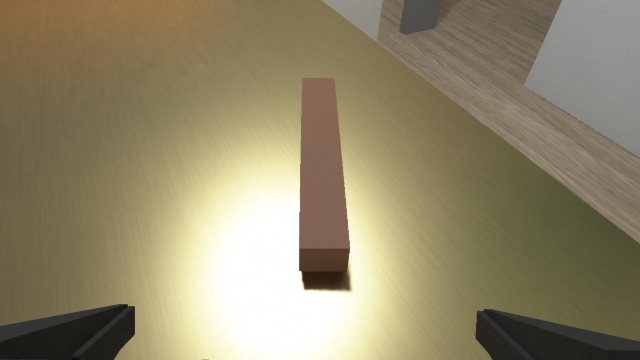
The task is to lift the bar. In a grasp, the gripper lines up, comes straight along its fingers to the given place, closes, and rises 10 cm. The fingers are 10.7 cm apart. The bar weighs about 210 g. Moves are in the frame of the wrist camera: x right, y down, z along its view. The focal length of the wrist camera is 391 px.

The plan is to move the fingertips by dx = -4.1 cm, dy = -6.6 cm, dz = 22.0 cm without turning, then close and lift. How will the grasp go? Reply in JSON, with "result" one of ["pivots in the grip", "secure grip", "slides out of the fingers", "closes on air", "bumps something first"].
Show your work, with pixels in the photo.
Open fingertips: [207, 154] and [329, 157]
Their height above the table: 2.2 cm
Way in: a finger hits the bar at [332, 163].
Answer: {"result": "bumps something first"}

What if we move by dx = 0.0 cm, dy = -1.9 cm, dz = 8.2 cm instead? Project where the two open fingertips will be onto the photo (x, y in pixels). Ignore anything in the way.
[210, 226] and [413, 229]

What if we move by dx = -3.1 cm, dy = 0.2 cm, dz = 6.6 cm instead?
[135, 275] and [358, 279]

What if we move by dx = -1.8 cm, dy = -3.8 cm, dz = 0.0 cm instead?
[77, 199] and [418, 206]

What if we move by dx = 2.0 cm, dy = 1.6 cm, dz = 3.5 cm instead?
[226, 328] and [491, 331]

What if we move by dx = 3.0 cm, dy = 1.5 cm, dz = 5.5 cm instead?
[259, 310] and [493, 313]

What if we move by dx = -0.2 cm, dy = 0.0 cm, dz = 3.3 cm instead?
[170, 289] and [438, 293]

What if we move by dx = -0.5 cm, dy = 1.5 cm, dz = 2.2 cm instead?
[150, 339] and [439, 343]

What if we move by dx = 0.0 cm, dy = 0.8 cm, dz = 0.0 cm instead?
[135, 346] and [475, 350]
